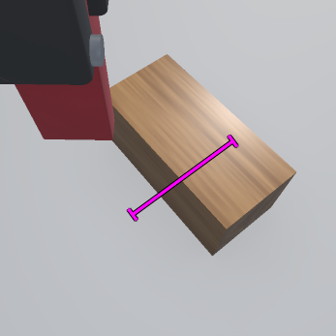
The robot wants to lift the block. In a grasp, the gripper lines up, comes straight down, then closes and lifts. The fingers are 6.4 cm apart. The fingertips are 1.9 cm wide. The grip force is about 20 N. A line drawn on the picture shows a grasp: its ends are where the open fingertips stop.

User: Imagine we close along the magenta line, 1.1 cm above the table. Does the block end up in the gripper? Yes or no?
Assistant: Yes
